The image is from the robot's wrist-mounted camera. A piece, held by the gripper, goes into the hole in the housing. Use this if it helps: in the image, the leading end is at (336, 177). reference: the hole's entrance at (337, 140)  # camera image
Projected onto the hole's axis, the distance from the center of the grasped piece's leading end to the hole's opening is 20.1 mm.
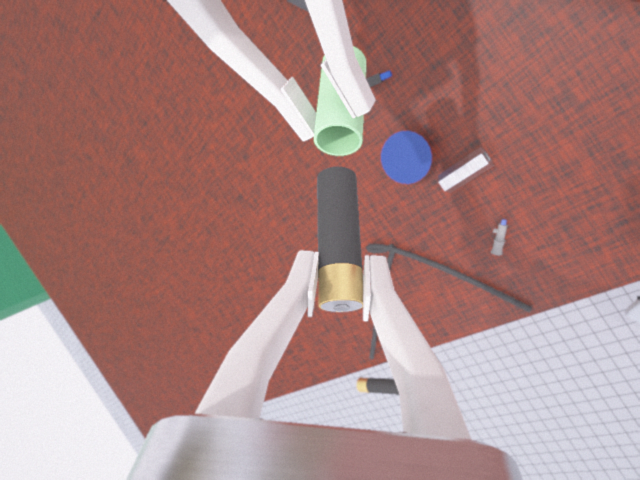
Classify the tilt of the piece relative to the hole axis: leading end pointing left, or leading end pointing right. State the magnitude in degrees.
left, 6°

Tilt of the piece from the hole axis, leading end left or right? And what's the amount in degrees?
left, 6°

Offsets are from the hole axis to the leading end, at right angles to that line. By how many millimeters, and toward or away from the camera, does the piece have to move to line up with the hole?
5.6 mm toward the camera.

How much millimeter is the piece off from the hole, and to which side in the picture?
1.0 mm to the right
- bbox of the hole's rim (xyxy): [316, 125, 359, 154]
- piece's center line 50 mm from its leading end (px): (340, 265)
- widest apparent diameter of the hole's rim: 43 px
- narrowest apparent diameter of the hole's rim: 28 px
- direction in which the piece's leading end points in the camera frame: [-0.01, -0.90, 0.43]
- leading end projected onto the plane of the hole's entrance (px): (339, 147)
